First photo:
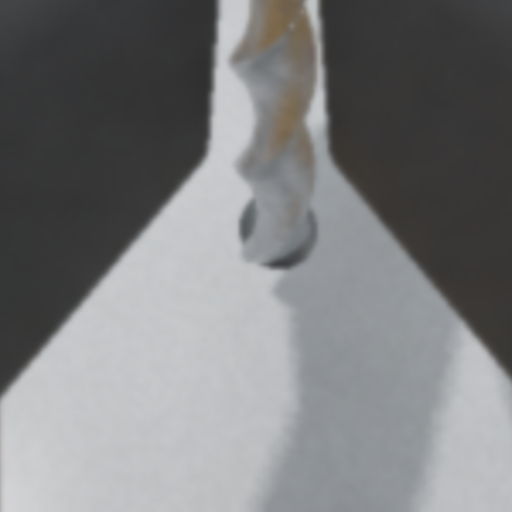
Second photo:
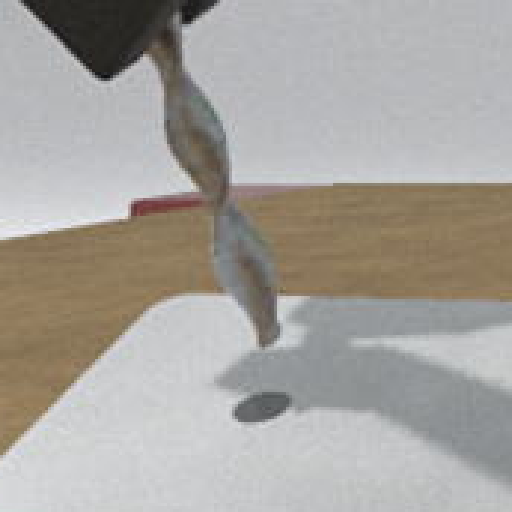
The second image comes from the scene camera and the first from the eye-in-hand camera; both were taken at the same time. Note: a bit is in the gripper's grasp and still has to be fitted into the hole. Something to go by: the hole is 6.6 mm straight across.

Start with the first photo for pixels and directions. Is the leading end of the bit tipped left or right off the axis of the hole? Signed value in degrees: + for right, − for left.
1

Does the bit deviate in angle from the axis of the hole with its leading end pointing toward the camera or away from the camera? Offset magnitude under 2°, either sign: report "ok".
toward

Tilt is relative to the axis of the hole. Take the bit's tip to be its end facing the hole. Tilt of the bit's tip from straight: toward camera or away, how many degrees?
Toward, 7°

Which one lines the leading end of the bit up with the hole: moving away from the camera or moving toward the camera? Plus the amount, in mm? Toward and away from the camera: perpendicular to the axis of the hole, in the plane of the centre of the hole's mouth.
3.8 mm away

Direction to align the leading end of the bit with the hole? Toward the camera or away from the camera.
away
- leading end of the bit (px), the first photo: (275, 241)
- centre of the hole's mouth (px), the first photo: (278, 228)
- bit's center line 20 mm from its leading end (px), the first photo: (273, 119)
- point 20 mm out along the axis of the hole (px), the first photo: (279, 146)
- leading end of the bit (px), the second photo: (269, 335)
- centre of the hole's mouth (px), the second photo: (262, 407)
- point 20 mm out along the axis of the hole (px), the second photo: (220, 246)
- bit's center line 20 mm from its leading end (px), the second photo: (208, 169)
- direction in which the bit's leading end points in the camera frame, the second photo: [0.26, 0.89, 0.38]
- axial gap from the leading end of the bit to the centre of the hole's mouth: 9.6 mm
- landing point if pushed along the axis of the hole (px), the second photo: (289, 411)
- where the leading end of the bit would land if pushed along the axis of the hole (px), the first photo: (275, 275)
